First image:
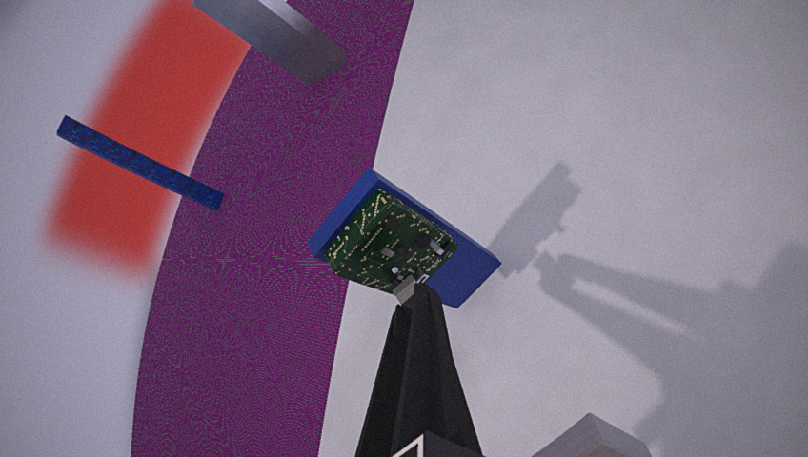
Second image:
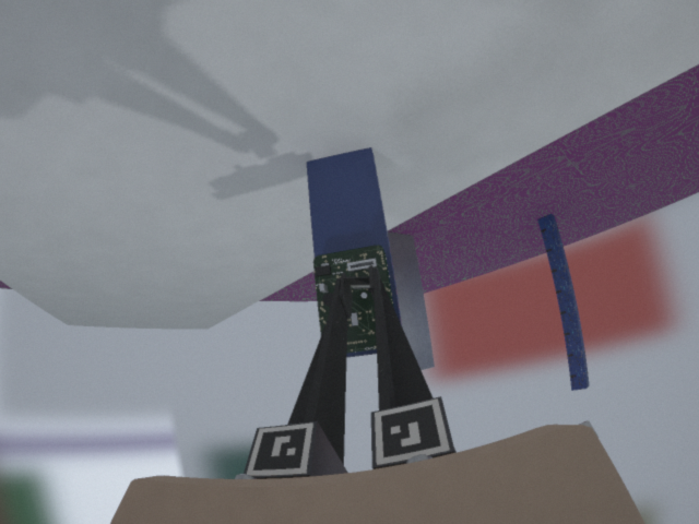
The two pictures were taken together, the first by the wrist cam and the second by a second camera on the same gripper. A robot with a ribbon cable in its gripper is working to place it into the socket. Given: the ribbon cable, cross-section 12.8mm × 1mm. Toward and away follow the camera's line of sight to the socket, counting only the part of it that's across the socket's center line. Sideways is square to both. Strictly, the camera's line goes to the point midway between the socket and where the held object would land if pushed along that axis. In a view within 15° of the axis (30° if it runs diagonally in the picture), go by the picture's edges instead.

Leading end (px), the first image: [401, 282]
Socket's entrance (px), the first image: [416, 285]
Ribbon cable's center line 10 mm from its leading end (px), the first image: [411, 296]
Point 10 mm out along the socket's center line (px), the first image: [425, 298]
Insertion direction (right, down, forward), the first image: [-0.46, -0.59, 0.66]
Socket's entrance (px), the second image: [361, 264]
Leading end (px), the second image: [365, 287]
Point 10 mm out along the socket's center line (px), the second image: [358, 260]
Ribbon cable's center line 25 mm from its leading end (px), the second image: [357, 279]
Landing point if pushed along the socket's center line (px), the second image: [365, 288]
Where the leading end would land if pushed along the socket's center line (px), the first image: [400, 280]
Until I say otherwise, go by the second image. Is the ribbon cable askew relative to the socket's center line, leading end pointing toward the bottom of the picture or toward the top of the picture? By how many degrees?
0°
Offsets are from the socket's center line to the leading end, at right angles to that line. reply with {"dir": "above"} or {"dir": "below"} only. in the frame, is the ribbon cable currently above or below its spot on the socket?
{"dir": "below"}
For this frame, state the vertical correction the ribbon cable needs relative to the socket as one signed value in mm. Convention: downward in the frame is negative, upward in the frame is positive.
+13.6 mm
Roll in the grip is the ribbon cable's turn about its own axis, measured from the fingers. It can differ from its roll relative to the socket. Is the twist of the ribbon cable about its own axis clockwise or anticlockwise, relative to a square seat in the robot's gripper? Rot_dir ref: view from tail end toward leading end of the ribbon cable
Clockwise
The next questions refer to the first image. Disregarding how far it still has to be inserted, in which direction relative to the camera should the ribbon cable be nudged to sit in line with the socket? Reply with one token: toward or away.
away
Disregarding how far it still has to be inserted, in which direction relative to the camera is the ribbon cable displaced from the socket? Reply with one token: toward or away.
toward
